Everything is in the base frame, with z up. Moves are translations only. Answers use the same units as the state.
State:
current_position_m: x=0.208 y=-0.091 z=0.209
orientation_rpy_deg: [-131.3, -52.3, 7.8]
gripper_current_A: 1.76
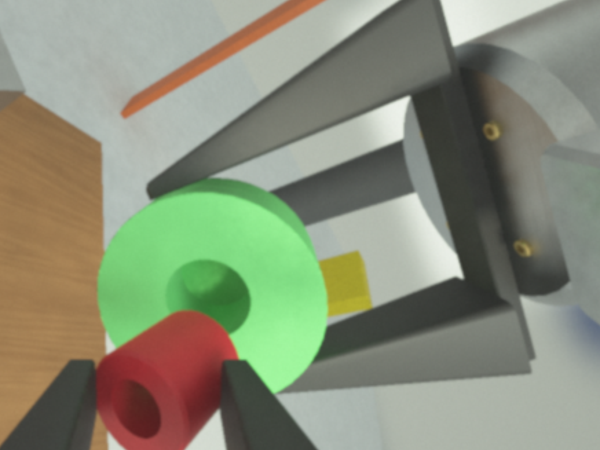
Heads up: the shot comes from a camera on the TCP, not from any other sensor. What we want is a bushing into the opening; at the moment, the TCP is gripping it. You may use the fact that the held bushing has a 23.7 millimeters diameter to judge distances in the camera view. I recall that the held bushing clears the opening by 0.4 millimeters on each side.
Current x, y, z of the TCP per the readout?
x=0.208 y=-0.091 z=0.209
